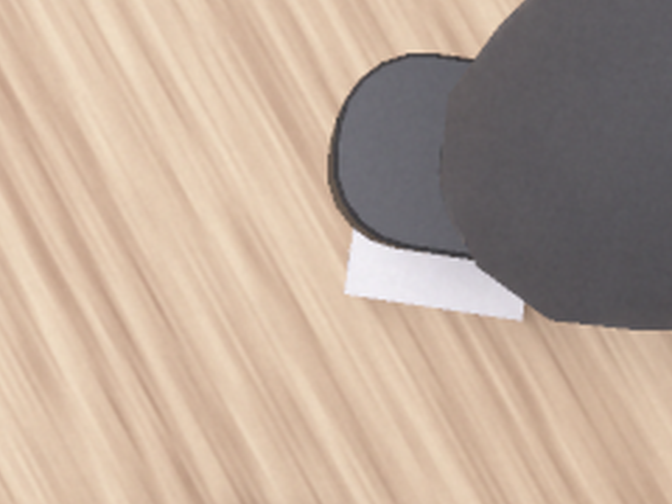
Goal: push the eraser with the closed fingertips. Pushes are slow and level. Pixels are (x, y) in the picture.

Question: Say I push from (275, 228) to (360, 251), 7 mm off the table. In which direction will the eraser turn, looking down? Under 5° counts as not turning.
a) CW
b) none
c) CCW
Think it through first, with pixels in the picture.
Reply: In the picture, it goes mostly right.
The center of mass is at (436, 271).
The push's line passes through the center of mass.
Pushing right, through the center of mass, slides it with almost no turn.
Answer: b
